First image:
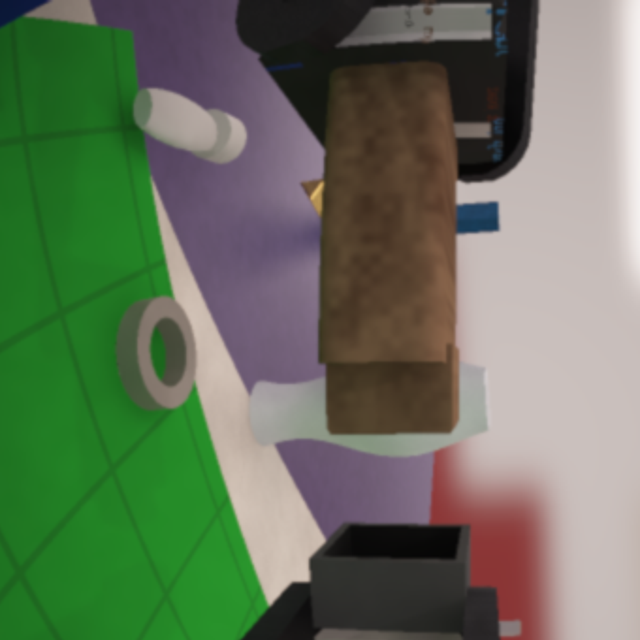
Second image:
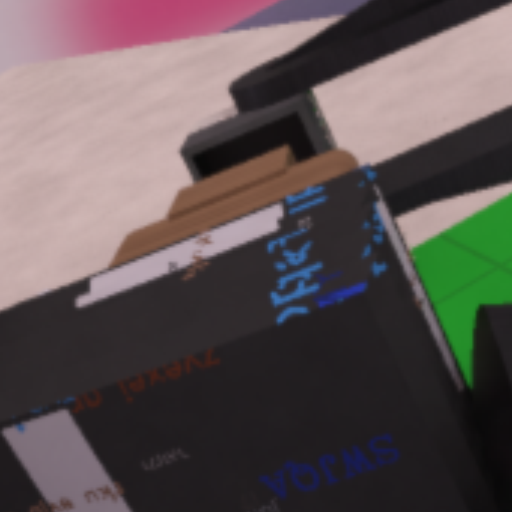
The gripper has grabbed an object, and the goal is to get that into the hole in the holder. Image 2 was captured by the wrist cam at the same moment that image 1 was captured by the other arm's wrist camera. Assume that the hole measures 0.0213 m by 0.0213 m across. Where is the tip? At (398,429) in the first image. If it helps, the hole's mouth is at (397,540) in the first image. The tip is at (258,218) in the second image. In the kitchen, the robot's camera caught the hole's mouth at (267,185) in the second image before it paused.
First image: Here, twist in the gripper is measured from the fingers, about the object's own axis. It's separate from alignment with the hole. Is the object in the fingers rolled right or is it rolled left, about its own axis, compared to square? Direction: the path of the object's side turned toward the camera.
right
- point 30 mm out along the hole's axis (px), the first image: (394,363)
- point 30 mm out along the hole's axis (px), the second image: (255,245)
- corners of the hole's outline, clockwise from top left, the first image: (350,524), (461,526), (455,559), (320,556)

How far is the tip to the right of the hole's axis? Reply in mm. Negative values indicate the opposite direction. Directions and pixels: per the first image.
+1

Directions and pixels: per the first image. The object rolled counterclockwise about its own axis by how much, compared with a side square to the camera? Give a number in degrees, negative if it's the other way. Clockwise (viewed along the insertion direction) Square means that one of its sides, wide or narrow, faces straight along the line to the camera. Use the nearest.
-9
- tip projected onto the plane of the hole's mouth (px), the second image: (266,183)

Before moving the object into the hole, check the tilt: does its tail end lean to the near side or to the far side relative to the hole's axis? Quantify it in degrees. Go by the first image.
far side, 1°
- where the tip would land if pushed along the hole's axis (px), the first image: (400,540)
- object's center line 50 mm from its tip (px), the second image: (225,365)
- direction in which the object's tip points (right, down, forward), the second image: [-0.02, -0.22, 0.98]
